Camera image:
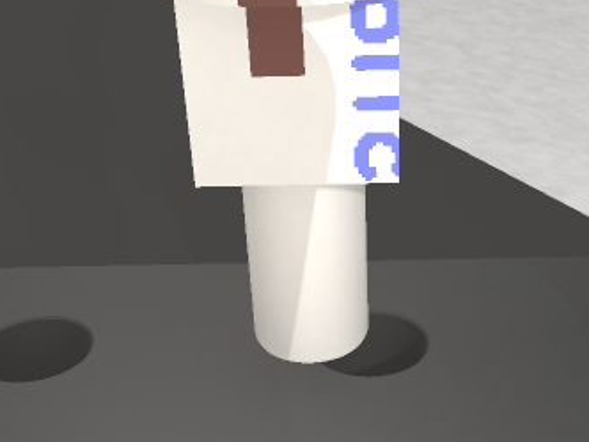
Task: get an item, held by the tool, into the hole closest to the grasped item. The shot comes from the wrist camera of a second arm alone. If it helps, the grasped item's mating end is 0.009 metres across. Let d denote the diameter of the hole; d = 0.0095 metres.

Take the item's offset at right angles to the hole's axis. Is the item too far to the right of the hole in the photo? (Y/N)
N
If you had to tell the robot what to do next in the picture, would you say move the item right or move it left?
I'd say move it right.
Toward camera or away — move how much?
2.1 mm away from the camera.
